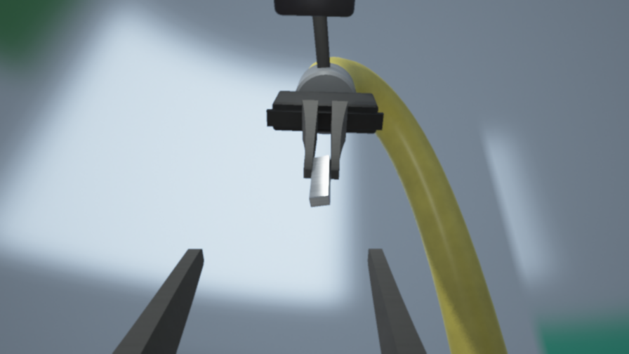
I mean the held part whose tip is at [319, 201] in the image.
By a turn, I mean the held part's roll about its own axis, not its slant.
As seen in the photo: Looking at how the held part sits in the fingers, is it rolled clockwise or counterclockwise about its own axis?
counterclockwise

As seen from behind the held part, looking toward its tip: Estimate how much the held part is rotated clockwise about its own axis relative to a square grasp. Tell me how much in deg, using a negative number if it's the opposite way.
11

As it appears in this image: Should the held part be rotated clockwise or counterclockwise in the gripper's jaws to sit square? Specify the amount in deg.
clockwise, 11°
